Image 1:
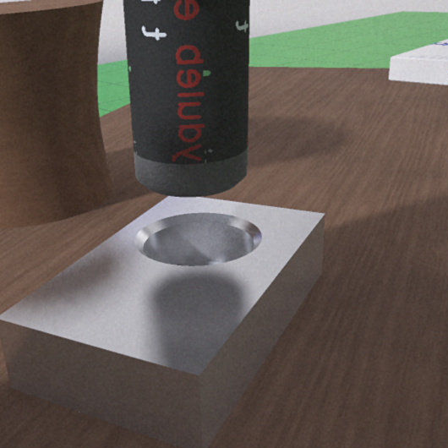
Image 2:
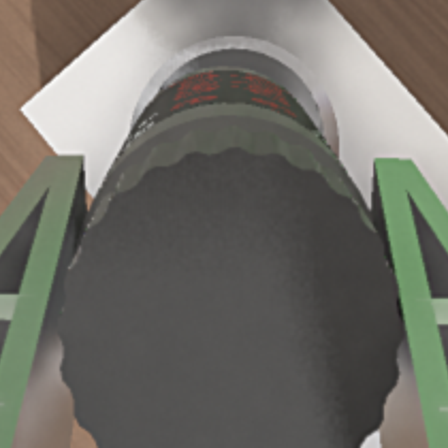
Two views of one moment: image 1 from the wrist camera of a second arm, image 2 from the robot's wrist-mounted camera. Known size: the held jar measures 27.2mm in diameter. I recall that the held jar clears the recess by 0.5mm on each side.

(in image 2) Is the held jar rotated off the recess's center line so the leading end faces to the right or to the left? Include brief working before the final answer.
Leading end at [223, 165]
50 mm back along its center line: [228, 259]
If it were straight, that would be at [213, 265]
The difference has a component of 14.6 px to the right
At about 10.83 px/mm, that's 14.6 / 10.83 = 1.3 mm
Its tail end leans asin(1.3 / 50) = 1° that way, so its leading end points to the left
Answer: left
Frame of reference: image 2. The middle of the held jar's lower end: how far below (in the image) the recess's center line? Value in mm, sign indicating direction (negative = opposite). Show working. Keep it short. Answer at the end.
Leading end at [223, 165], recess at [233, 144]
Gap along the axis ≈ 15.1 mm
Pushed straight in, it lands at [225, 147]
Its miss has a component of 3.6 px toward the bottom of the picture
Scale that way ≈ 6.81 px/mm
Offset = 3.6 / 6.81 = 0.5 mm
Answer: 0.5
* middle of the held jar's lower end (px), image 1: [191, 179]
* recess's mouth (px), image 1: [197, 236]
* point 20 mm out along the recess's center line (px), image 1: [194, 161]
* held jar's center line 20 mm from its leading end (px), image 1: [188, 97]
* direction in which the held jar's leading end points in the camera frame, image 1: [0.05, 0.90, 0.44]
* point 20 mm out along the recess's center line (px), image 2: [232, 168]
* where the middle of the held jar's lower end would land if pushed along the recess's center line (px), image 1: [194, 235]
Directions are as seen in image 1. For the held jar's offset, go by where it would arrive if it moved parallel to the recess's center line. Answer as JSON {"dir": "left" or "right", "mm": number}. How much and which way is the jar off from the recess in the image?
{"dir": "left", "mm": 0.9}
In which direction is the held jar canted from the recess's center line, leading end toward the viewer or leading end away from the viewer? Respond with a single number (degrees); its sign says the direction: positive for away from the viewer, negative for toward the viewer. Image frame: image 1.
1
